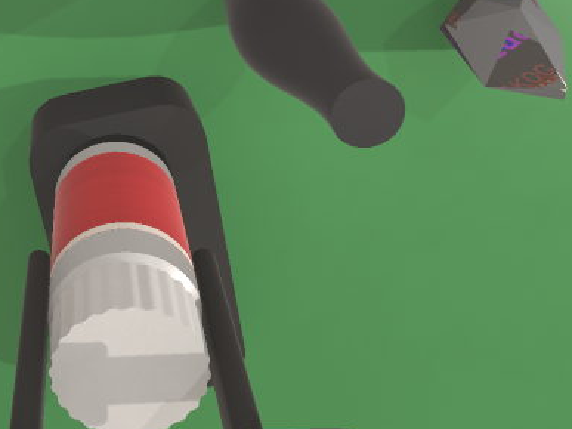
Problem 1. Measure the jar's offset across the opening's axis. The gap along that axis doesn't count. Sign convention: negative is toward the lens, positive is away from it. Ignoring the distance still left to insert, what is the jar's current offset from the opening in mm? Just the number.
-3.3
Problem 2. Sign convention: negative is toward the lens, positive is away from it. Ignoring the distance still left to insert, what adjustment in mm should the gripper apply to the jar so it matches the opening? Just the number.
3.3
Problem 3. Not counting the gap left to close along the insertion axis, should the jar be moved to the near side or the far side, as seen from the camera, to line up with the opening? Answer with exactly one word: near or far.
far
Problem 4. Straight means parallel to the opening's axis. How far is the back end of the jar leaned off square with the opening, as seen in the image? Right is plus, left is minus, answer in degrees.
-2.6°
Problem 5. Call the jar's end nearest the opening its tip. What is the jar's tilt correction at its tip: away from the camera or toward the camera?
The tip needs 1.9° away from the camera.
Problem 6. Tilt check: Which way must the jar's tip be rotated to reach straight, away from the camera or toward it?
The tip must be rotated 1.9° away from the camera.
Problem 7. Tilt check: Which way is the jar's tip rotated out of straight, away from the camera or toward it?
The tip is rotated 1.9° toward the camera.
